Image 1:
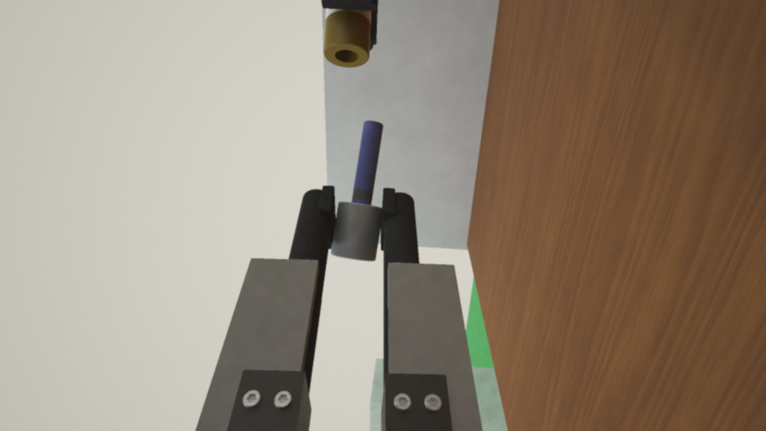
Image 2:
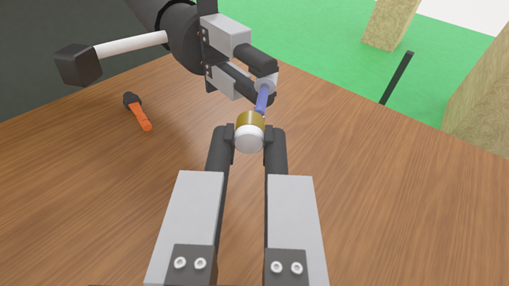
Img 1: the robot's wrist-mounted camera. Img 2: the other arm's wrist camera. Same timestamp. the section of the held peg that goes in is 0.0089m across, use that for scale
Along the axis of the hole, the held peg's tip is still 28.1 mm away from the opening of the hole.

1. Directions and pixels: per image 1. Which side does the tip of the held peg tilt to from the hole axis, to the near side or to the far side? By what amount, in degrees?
near side, 7°
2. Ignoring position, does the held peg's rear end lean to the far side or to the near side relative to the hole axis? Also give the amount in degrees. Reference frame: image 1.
far side, 7°
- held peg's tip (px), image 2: [259, 113]
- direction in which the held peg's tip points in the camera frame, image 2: [-0.15, 0.74, -0.65]
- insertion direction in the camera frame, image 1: [0.03, -0.99, 0.15]
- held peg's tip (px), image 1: [373, 123]
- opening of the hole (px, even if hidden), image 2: [250, 121]
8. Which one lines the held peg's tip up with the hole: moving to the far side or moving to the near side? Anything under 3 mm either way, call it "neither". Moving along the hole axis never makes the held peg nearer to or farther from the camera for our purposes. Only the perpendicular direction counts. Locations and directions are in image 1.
near side
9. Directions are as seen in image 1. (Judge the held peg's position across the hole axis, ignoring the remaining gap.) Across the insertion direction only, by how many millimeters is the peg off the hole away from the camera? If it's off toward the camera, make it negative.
+5.7 mm
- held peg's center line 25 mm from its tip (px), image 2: [263, 95]
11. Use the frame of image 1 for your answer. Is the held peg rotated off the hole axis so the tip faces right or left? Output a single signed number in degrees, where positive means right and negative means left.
6
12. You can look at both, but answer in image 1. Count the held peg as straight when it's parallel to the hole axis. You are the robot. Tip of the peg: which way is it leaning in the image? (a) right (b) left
a
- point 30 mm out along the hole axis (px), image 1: [343, 120]
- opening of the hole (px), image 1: [346, 56]
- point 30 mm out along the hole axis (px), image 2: [252, 99]
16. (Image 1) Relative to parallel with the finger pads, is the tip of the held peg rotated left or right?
right
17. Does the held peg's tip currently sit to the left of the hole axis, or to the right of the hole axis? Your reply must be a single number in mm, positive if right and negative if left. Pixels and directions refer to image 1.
13.3
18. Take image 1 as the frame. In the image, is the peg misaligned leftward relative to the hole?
No
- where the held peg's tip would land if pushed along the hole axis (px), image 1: [375, 65]
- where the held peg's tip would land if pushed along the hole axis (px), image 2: [258, 135]
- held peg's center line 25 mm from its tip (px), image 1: [365, 178]
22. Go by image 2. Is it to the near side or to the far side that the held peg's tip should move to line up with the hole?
near side
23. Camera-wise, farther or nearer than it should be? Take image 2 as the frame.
Farther
